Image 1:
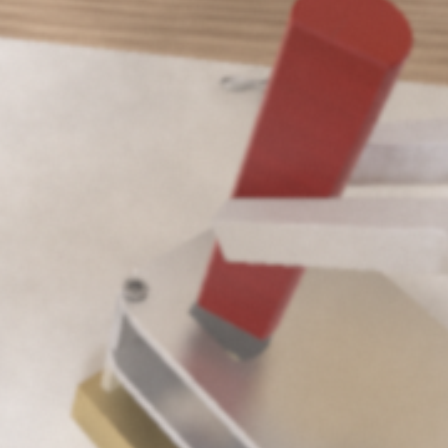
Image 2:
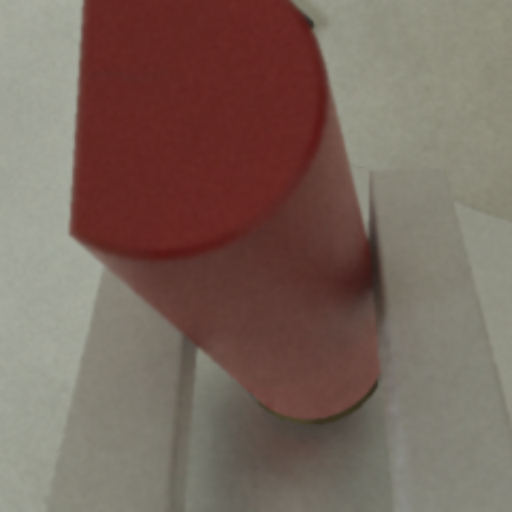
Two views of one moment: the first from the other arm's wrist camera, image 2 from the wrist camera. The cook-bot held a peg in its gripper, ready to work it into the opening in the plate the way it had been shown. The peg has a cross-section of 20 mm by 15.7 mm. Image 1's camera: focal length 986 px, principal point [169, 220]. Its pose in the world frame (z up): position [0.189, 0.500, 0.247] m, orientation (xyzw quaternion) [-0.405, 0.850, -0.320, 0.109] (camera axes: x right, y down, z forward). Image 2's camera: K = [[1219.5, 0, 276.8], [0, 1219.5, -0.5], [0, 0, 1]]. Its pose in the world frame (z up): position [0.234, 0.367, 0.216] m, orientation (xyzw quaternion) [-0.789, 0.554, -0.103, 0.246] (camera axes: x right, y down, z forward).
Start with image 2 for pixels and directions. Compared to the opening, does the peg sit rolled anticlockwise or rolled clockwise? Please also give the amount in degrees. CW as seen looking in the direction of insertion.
anticlockwise, 22 degrees

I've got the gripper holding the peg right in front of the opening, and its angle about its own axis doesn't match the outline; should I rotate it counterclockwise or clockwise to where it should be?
Rotate it 22° clockwise.

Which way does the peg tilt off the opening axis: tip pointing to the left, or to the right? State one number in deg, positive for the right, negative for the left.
+6

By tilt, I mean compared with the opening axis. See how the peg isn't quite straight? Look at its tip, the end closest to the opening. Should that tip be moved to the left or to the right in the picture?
Left

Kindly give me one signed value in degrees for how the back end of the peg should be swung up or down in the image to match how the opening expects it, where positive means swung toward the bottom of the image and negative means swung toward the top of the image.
-3°

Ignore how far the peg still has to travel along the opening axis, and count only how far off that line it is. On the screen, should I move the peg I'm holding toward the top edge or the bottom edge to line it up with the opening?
top

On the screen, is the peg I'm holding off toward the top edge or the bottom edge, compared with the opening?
bottom
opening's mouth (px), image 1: [230, 324]
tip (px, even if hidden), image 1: [239, 306]
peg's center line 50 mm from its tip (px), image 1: [294, 169]
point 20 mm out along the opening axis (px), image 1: [248, 269]
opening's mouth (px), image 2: [310, 343]
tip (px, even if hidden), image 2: [309, 335]
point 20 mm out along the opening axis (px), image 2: [312, 305]
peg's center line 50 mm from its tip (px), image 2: [251, 240]
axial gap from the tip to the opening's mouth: 8.0 mm
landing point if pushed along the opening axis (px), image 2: [308, 349]
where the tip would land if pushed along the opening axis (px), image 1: [232, 326]
